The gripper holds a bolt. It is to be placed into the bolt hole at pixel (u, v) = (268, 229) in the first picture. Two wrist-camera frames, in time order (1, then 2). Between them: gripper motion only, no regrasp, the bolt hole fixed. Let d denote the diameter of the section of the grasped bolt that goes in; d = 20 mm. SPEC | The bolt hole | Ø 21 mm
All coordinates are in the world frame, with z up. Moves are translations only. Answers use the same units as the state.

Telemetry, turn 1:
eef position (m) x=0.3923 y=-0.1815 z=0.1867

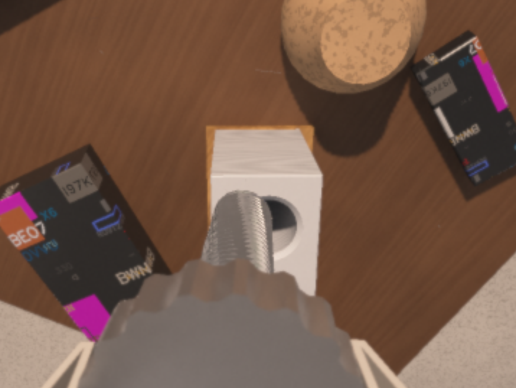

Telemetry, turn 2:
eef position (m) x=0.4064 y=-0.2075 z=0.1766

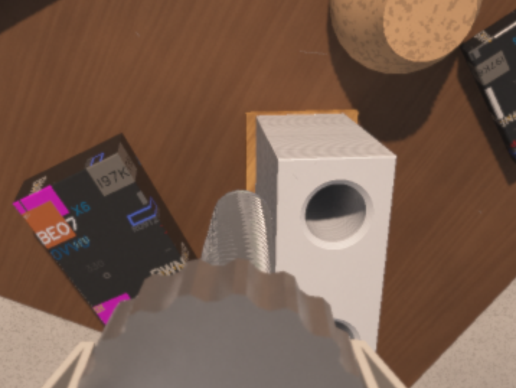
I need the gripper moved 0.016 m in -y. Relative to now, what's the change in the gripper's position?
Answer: x=0.0000 y=-0.0160 z=0.0000
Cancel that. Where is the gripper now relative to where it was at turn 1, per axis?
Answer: x=0.0141 y=-0.0260 z=-0.0101
